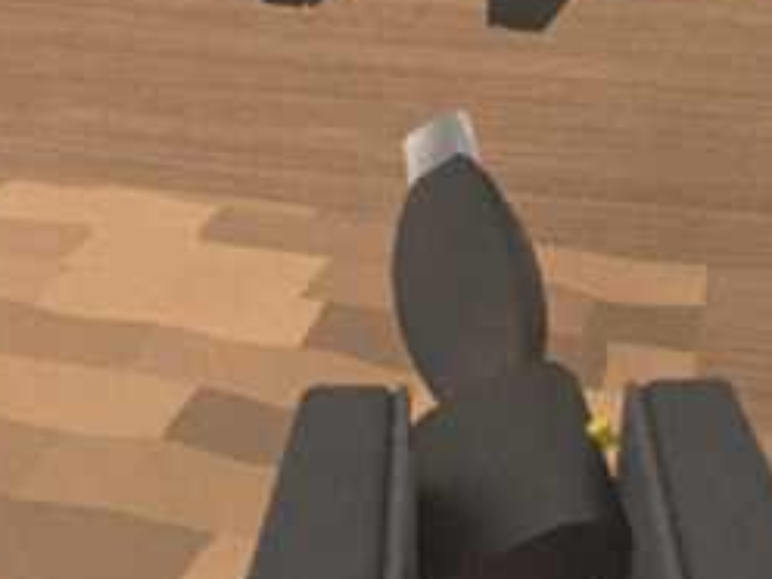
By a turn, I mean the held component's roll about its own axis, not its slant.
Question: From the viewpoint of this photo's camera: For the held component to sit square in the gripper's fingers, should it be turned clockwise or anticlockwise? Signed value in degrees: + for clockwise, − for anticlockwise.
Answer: 31

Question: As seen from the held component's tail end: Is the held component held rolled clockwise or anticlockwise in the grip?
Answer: anticlockwise

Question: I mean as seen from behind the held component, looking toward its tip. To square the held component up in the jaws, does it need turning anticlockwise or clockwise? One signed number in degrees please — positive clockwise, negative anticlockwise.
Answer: 31
